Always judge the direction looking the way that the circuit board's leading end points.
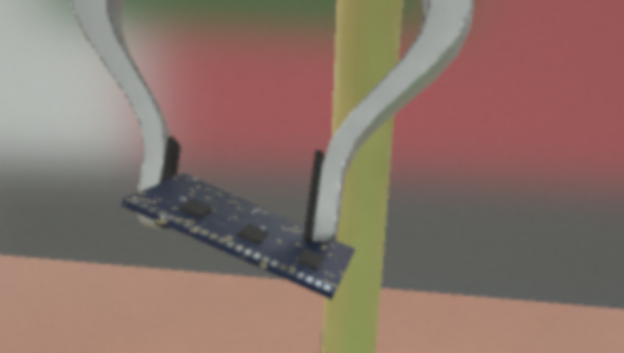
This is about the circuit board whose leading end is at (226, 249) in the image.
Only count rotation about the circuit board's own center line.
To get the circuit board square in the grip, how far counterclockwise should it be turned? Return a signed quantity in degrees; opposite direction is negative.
-18

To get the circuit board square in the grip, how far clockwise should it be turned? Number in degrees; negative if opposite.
+18

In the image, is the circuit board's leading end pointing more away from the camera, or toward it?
Toward
